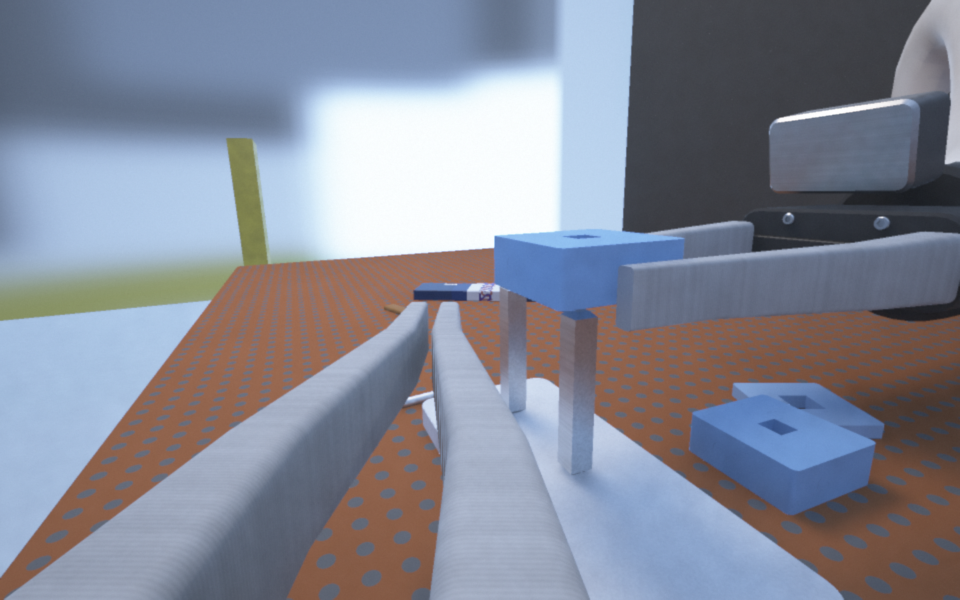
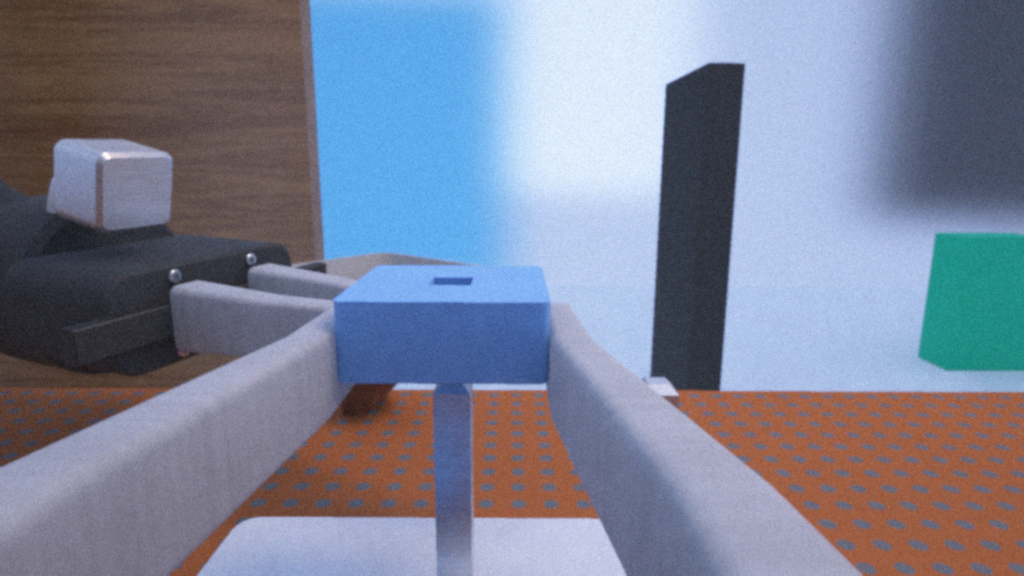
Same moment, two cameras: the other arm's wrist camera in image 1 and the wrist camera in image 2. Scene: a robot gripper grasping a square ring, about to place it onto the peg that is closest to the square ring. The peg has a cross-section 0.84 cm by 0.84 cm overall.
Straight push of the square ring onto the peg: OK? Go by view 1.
Yes. It's lined up and straight, so push it straight on.
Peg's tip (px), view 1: [579, 309]
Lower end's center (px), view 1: [580, 288]
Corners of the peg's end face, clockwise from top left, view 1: [568, 308], [580, 307], [589, 310], [577, 312]
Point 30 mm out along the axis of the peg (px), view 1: [581, 213]
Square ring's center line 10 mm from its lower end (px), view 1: [581, 257]
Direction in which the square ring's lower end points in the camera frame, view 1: [0.02, 0.98, 0.22]
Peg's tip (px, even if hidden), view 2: [453, 379]
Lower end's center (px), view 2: [452, 352]
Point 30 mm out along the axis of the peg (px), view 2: [451, 250]
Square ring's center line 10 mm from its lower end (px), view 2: [452, 309]
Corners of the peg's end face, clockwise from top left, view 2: [444, 376], [463, 376], [462, 383], [441, 383]
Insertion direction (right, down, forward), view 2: [0.00, 0.98, 0.20]
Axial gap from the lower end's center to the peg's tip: 6.7 mm
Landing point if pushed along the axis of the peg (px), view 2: [453, 380]
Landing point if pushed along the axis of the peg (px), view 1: [579, 309]
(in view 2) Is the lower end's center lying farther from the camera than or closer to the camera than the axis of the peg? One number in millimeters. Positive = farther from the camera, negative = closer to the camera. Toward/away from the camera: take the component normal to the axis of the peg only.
-0.2
